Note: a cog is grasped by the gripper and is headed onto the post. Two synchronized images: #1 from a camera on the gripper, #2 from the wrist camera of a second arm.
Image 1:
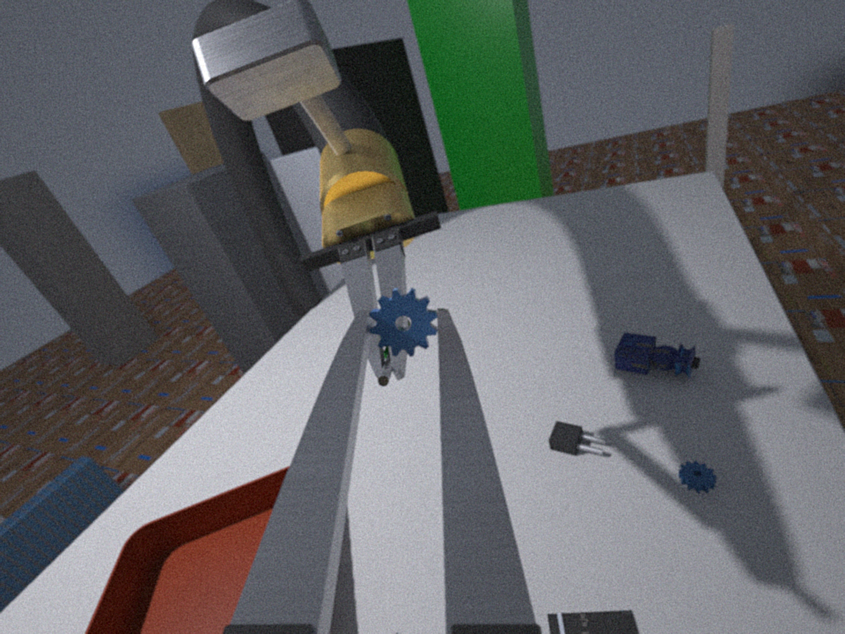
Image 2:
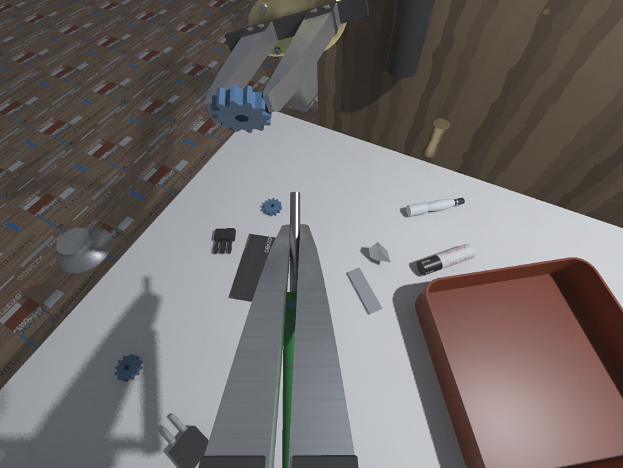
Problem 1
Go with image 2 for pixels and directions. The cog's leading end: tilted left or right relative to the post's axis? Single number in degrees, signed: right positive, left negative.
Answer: 0

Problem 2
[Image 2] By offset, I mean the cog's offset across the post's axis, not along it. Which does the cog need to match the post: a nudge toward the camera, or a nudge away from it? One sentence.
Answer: It needs a nudge away from the camera.

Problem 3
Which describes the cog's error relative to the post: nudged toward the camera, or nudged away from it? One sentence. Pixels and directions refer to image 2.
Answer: It's nudged toward the camera.

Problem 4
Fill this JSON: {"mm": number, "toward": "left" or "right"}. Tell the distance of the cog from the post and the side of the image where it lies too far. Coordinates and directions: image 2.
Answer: {"mm": 25, "toward": "left"}
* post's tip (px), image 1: (383, 381)
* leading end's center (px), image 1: (404, 320)
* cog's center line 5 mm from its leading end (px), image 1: (403, 322)
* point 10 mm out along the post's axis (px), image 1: (380, 388)
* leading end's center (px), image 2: (241, 118)
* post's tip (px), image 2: (295, 193)
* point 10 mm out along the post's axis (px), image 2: (295, 173)
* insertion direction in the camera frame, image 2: [0.01, 0.98, -0.17]
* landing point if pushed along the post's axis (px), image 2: (239, 174)
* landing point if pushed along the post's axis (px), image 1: (408, 310)

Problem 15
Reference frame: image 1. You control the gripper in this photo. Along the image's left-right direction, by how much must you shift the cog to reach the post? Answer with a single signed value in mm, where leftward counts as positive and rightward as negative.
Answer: +11 mm
